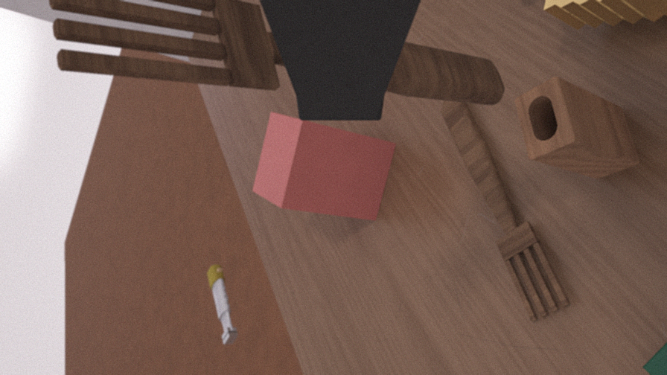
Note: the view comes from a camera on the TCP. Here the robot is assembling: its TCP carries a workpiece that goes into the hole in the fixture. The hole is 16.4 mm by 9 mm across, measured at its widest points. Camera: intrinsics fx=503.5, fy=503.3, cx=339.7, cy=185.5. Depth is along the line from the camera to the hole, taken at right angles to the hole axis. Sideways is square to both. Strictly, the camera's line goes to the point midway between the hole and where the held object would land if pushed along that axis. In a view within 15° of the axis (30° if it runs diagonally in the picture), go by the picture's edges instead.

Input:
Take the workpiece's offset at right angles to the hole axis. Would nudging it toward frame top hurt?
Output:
Yes
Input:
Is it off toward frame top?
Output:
Yes
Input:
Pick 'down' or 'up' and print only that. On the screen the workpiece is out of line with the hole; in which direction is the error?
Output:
up
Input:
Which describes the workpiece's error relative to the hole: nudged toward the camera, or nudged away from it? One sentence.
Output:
It's nudged toward the camera.
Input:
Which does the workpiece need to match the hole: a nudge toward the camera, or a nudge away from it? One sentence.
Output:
It needs a nudge away from the camera.
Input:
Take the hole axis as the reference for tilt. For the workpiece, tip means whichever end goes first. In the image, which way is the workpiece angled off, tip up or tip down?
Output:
Tip up
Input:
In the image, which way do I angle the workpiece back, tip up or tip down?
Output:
Tip down
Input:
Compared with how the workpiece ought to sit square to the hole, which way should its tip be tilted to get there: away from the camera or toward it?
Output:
Toward it
